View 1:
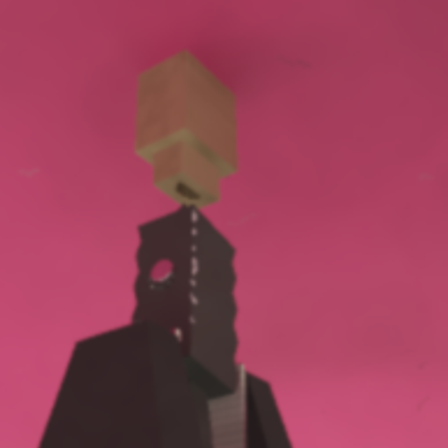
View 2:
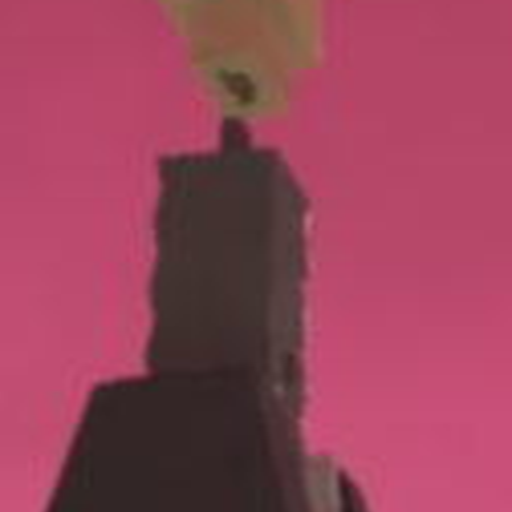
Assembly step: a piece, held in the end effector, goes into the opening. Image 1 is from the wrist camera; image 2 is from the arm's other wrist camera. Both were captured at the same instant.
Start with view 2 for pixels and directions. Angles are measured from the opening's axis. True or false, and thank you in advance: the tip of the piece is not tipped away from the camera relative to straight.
True
